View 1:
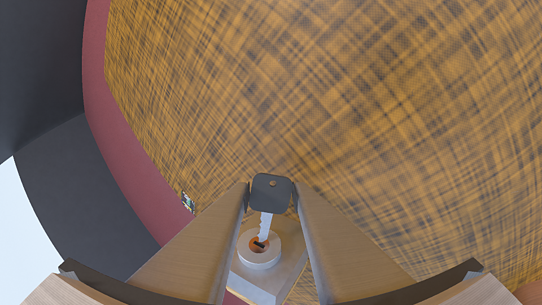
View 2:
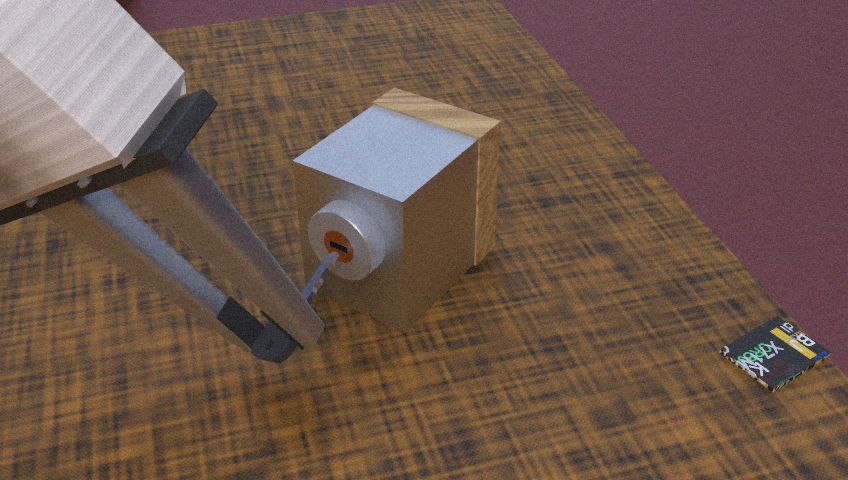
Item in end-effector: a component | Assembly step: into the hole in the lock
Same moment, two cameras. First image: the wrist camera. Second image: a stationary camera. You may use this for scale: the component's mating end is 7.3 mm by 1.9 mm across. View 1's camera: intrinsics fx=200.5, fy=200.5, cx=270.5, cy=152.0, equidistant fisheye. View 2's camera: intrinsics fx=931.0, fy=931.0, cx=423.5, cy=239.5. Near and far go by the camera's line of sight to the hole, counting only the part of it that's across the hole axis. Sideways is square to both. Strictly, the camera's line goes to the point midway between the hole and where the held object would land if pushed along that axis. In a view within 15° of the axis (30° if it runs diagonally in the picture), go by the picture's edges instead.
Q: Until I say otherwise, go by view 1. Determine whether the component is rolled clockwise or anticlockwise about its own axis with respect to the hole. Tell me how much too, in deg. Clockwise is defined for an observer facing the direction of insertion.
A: anticlockwise, 31 degrees
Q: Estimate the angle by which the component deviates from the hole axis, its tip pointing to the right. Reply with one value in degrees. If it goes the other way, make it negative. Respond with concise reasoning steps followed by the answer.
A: Tip at (260, 241)
30 mm back along its center line: (269, 199)
If it were straight, that would be at (258, 210)
The difference has a component of 12.4 px to the right
At about 1.82 px/mm, that's 12.4 / 1.82 = 6.8 mm
Its back end leans asin(6.8 / 30) = 13° that way, so its tip points to the left
So: -13
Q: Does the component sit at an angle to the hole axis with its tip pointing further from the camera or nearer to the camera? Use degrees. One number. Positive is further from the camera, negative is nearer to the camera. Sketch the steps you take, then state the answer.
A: Tip at (260, 241)
30 mm back along its center line: (269, 199)
If it were straight, that would be at (258, 210)
The difference has a component of 12.9 px further from the camera
At about 1.31 px/mm, that's 12.9 / 1.31 = 9.8 mm
Its back end leans asin(9.8 / 30) = 19° that way, so its tip points nearer to the camera
So: -19
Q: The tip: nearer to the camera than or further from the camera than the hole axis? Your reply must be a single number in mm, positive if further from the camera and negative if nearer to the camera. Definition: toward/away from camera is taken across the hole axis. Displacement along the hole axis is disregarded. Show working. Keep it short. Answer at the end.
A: View 1: tip at (260, 241), hole at (259, 244)
View 2: tip at (336, 253), hole at (338, 246)
Let g be the gap along the axis, d the offset away from view 1's camera, and s the offset to the right in view 1
s ≈ 1.0 mm
In view 1 it looks 2.2 mm out along the axis: 0.53 g + 0.85 d - 0.01 s = 2.2
In view 2 it looks 2.2 mm out along the axis: 0.79 g + 0.13 d + 0.59 s = 2.2
Solving: g = 1.8 mm, d = 1.5 mm
So: 1.5
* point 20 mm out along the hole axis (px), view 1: (257, 226)
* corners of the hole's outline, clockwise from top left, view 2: (329, 240), (347, 247), (347, 253), (330, 245)
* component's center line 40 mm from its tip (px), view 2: (273, 346)
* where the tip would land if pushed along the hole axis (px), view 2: (339, 250)
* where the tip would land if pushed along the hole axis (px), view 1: (260, 242)
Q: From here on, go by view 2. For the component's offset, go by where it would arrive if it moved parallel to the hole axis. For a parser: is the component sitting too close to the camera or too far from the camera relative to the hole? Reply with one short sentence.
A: It is too far from the camera.
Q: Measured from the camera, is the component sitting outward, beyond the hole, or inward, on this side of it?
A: Outward
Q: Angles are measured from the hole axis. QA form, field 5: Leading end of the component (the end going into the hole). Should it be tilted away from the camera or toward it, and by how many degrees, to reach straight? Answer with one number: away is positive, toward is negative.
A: 18°
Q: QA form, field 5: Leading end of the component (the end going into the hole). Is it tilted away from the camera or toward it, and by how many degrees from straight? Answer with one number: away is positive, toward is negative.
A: -18°
